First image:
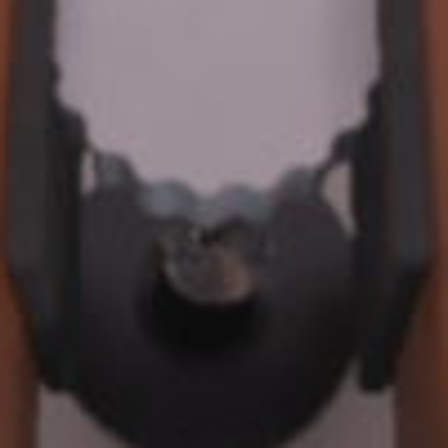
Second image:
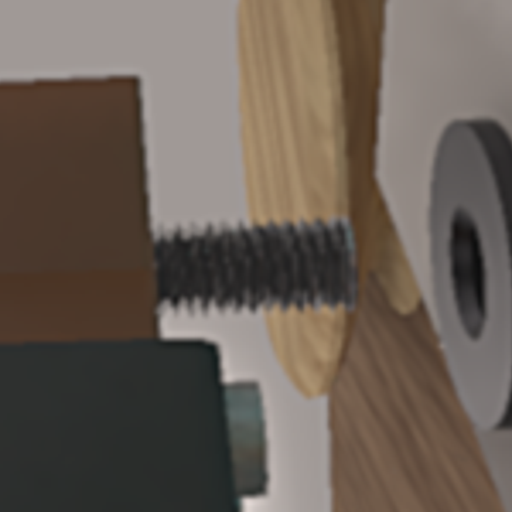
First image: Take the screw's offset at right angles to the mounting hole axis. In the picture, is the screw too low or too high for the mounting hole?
It's too high in the picture.
